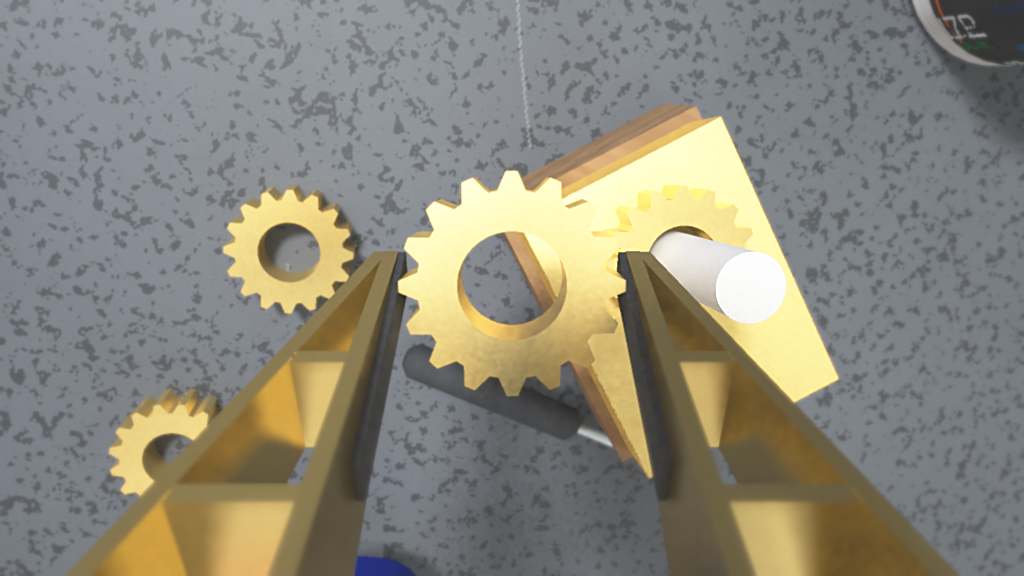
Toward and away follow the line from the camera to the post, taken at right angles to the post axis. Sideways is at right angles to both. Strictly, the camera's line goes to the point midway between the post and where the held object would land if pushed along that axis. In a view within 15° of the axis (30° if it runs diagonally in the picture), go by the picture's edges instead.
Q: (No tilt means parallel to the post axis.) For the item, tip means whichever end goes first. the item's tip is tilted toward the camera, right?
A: no
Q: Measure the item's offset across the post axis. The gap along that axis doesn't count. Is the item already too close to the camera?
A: Yes
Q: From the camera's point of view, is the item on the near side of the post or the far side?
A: The near side.
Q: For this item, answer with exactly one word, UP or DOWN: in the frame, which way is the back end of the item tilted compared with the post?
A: DOWN
